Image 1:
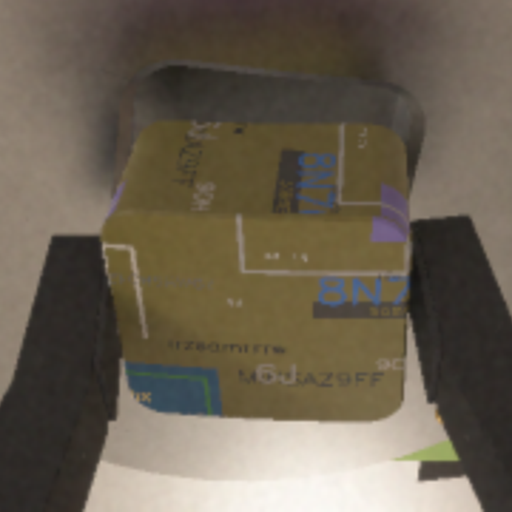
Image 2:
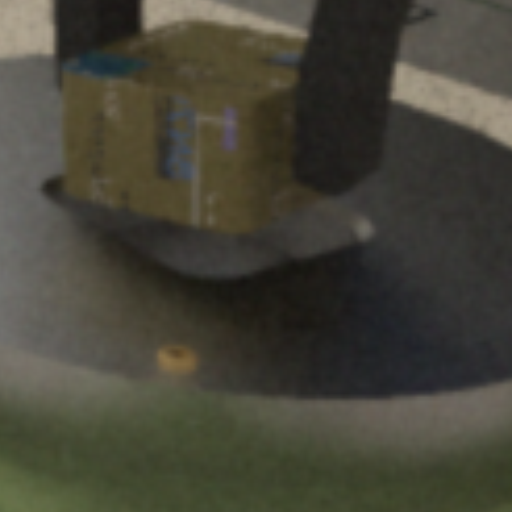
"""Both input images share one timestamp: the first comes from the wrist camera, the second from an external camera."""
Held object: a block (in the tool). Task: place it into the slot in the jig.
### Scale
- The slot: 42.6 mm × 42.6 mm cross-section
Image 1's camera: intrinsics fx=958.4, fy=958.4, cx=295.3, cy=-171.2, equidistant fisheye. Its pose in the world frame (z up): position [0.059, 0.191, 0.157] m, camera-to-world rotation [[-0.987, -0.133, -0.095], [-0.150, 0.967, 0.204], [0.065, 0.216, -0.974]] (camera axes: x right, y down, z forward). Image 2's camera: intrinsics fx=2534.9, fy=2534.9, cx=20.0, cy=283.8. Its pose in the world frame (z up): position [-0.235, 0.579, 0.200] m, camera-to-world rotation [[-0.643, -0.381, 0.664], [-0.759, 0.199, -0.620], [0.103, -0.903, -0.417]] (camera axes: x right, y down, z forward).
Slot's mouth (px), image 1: x=261, y=200
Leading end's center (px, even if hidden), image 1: x=273, y=229
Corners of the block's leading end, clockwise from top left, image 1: x=136, y=120, x=403, y=124, x=397, y=319, x=162, y=312
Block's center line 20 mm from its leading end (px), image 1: x=260, y=316
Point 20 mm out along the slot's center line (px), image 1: x=266, y=279
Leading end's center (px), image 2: x=212, y=184
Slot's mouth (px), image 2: x=206, y=208
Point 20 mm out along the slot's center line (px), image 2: x=222, y=101
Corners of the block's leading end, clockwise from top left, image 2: x=55, y=192, x=186, y=136, x=367, y=176, x=240, y=238
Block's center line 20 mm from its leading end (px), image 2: x=213, y=73
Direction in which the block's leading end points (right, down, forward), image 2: [0.02, 0.93, 0.36]
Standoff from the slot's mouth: 5.5 mm
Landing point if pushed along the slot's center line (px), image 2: x=207, y=213
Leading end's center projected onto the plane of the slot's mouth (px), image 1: x=272, y=208

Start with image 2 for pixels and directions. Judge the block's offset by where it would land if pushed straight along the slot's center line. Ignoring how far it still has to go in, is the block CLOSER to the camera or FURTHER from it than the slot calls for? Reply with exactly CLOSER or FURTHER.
CLOSER

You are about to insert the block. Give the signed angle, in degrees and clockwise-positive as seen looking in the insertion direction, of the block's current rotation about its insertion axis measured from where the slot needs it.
-10°

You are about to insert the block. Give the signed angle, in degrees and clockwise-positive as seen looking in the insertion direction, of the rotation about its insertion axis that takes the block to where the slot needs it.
+10°

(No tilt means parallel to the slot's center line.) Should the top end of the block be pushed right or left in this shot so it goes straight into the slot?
Right.

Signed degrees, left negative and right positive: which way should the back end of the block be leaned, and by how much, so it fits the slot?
+7°

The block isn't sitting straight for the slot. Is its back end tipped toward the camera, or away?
Away

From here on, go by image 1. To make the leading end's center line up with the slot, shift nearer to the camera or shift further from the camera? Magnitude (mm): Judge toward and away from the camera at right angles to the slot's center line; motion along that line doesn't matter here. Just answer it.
Nearer, 1.8 mm

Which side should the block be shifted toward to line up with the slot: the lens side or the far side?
the lens side
